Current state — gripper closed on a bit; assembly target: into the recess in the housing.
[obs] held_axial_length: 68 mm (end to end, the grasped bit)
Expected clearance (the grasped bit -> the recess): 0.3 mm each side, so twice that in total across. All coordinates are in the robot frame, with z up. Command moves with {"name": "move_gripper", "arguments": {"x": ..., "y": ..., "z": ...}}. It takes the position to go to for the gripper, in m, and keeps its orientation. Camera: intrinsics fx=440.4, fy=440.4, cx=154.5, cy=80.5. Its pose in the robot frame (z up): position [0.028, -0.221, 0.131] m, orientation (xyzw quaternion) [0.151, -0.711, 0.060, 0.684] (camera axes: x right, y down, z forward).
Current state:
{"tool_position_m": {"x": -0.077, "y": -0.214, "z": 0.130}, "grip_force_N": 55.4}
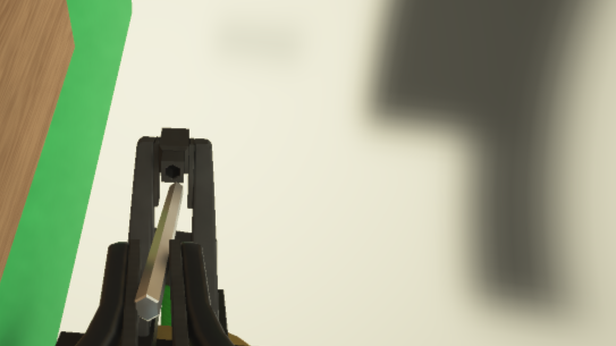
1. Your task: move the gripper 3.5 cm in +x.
{"name": "move_gripper", "arguments": {"x": -0.042, "y": -0.214, "z": 0.130}}
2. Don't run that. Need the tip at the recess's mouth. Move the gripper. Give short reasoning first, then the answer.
Now at {"x": -0.077, "y": -0.214, "z": 0.130}
Move by {"x": -0.010, "y": -0.006, "z": -0.002}
x: -0.077 - 0.010 = -0.087
y: -0.214 - 0.006 = -0.220
z: 0.130 - 0.002 = 0.128
So: {"name": "move_gripper", "arguments": {"x": -0.087, "y": -0.220, "z": 0.128}}
